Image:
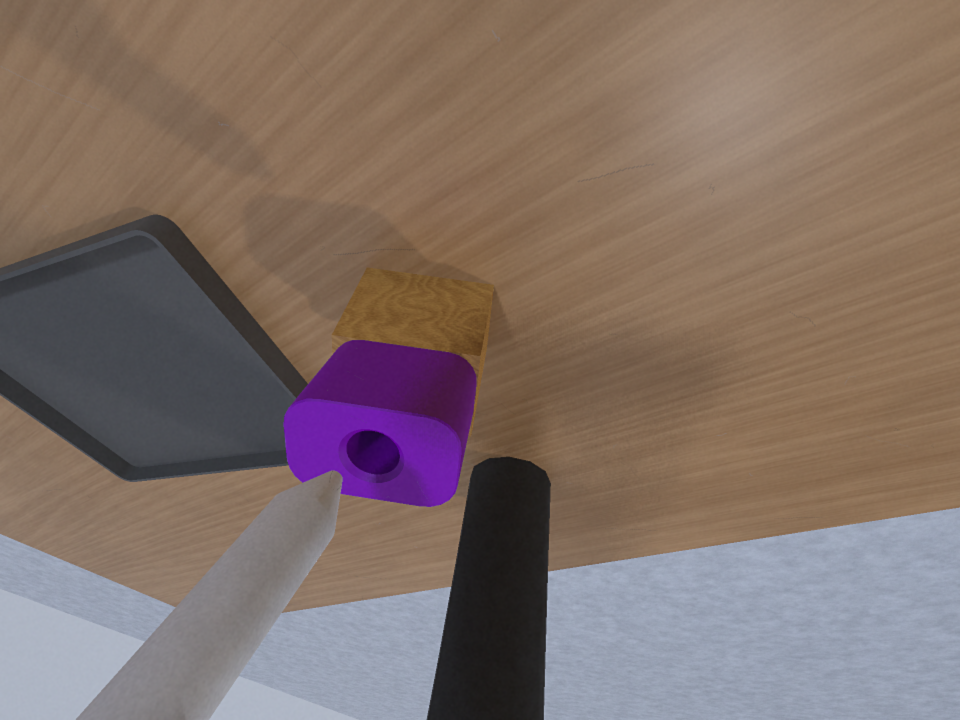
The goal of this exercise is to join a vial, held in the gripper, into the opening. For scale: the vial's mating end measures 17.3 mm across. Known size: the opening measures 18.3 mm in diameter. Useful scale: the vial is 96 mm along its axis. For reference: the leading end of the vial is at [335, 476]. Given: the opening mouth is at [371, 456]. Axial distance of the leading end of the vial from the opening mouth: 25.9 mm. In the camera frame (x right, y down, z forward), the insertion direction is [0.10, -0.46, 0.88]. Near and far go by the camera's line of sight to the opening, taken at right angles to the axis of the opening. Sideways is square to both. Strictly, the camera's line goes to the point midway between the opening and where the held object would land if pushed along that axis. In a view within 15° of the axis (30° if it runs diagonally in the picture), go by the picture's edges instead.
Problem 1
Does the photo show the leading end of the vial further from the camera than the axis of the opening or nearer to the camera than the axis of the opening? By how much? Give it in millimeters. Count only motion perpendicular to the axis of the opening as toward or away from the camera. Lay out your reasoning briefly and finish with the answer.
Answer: Tip at [335, 476], opening at [371, 456]
Gap along the axis ≈ 25.9 mm
Pushed straight in, it lands at [365, 422]
Its miss has a component of 28.4 px nearer to the camera
Scale that way ≈ 2.41 px/mm
Offset = 28.4 / 2.41 = 11.8 mm
Final answer: nearer, 11.8 mm
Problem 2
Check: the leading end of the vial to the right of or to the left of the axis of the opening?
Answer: left
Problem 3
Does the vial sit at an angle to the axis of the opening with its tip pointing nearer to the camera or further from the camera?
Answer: nearer
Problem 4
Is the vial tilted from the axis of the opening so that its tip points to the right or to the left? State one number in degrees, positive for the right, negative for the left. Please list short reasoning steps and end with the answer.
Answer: Tip at [335, 476]
50 mm back along its center line: [197, 654]
If it were straight, that would be at [235, 660]
The difference has a component of 38.0 px to the left
At about 5.59 px/mm, that's 38.0 / 5.59 = 6.8 mm
Its rear end leans asin(6.8 / 50) = 8° that way, so its tip points to the right
Final answer: 8
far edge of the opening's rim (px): [361, 475]
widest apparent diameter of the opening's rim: 55 px
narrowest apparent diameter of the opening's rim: 42 px
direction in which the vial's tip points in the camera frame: [0.26, -0.45, 0.85]
